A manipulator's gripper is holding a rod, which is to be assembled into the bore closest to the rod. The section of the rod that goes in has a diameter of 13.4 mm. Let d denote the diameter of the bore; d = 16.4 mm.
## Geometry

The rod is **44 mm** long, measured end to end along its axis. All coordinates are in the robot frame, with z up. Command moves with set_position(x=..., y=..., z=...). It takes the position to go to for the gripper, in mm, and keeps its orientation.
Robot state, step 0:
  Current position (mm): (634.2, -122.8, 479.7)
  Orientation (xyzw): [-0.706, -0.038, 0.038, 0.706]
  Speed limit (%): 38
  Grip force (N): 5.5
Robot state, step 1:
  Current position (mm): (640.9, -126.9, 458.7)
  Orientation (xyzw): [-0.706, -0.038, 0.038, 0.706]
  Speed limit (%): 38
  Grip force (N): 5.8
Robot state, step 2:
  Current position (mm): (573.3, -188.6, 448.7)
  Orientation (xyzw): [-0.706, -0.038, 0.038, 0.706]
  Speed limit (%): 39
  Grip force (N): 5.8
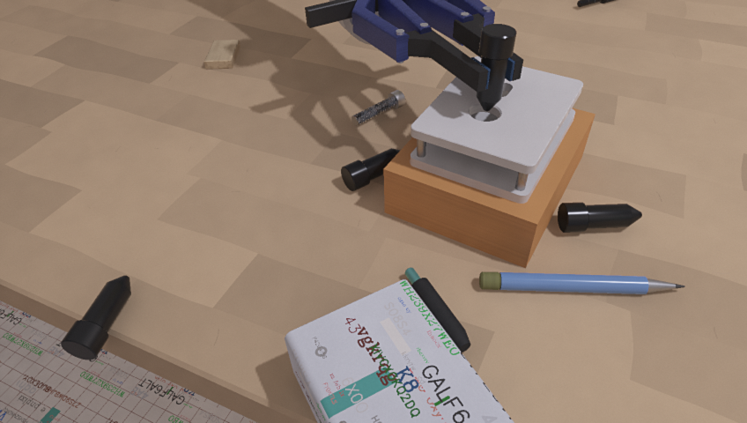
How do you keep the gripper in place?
set_position(x=573.3, y=-188.6, z=448.7)
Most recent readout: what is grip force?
5.8 N
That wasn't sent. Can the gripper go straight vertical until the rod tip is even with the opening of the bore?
set_position(x=573.3, y=-188.6, z=447.4)
